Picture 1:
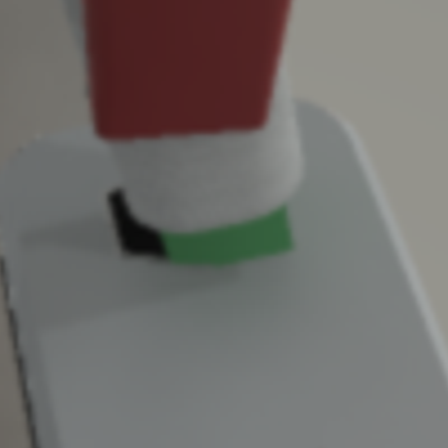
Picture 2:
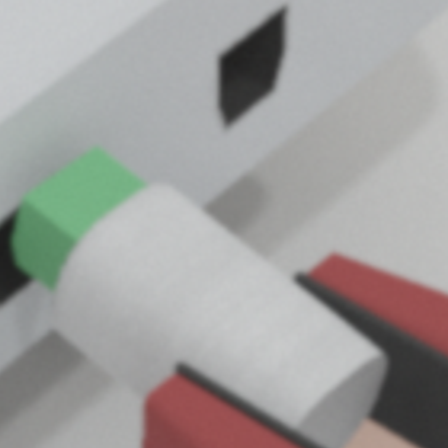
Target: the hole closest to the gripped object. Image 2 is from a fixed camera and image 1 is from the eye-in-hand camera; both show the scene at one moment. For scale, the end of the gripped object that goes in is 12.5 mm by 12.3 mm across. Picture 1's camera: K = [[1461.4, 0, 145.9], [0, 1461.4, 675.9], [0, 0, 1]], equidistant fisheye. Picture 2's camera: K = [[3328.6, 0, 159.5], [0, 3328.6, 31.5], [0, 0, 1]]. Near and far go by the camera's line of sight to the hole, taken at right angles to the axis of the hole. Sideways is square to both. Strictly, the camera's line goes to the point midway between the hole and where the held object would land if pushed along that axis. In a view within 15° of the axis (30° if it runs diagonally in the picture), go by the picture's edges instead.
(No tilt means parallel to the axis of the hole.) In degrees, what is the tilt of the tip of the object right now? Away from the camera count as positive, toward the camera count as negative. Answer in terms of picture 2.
-7°

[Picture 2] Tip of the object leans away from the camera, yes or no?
No

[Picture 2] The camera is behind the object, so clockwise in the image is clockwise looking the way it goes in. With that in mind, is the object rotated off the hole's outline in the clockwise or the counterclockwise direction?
It's rotated off in the clockwise direction.

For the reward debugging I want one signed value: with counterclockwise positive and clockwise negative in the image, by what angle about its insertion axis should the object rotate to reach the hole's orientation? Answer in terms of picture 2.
4°

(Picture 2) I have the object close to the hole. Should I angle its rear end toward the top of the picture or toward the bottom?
Top

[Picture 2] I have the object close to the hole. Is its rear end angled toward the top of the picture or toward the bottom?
Bottom

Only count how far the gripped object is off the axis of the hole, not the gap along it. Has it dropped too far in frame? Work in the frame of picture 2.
No

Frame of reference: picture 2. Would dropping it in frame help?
Yes

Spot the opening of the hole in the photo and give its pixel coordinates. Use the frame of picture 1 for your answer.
(174,213)

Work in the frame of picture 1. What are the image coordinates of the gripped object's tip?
(224,221)

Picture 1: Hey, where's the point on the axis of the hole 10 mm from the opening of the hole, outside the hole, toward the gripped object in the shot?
(172,145)

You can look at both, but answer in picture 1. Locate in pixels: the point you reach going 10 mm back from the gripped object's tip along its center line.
(208,155)

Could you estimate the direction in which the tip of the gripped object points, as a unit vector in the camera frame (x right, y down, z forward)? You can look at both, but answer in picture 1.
[0.20, 0.41, 0.89]

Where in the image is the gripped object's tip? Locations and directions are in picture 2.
(50,207)

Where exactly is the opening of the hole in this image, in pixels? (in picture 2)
(23,247)

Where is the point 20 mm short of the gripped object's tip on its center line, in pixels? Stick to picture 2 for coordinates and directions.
(182,313)

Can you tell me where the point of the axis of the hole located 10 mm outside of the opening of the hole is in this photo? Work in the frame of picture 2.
(89,290)

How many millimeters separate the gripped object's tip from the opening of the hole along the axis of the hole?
1.1 mm

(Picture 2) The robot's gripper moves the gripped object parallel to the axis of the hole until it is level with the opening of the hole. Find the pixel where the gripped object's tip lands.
(42,202)

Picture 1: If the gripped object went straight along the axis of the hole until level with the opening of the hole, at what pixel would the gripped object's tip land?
(224,228)
